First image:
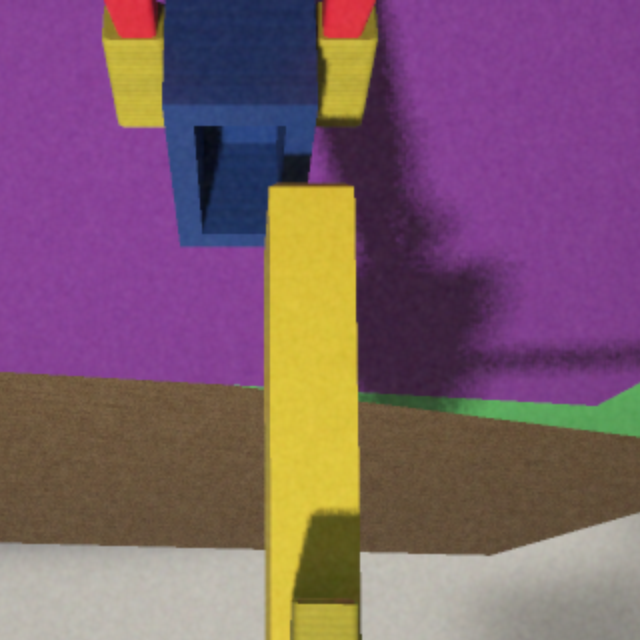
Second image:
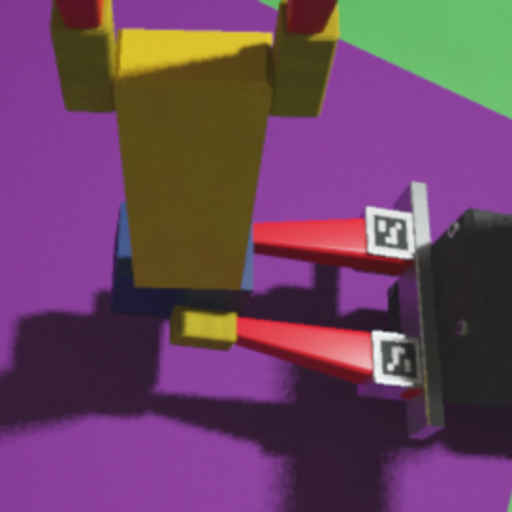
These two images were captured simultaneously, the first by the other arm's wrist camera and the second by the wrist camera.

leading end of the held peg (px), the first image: [304, 219]
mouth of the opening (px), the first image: [240, 185]
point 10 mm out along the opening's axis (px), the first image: [240, 235]
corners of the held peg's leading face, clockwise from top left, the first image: [276, 183], [345, 183], [327, 249], [270, 249]
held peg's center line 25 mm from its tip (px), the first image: [305, 358]
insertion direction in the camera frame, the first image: [0.00, -0.96, 0.27]
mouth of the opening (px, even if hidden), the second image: [187, 245]
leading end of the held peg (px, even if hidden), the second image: [188, 268]
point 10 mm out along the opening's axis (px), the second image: [193, 226]
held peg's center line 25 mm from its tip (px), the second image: [189, 216]
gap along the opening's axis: 7 mm
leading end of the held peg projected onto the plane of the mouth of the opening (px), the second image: [184, 280]
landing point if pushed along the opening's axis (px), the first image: [303, 187]
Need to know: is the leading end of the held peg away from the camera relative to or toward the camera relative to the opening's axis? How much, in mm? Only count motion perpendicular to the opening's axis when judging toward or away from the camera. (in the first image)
1 mm away
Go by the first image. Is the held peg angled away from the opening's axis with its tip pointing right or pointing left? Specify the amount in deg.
0 degrees
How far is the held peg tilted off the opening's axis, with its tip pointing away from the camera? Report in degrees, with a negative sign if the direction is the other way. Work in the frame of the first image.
-10
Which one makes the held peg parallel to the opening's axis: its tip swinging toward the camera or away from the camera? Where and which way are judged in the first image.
away
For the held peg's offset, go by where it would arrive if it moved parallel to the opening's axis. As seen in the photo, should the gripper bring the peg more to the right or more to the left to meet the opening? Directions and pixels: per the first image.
It should bring it more to the left.
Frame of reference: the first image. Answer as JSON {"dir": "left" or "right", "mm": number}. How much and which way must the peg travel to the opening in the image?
{"dir": "left", "mm": 11}
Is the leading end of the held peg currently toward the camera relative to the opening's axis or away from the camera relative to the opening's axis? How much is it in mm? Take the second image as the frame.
11 mm toward
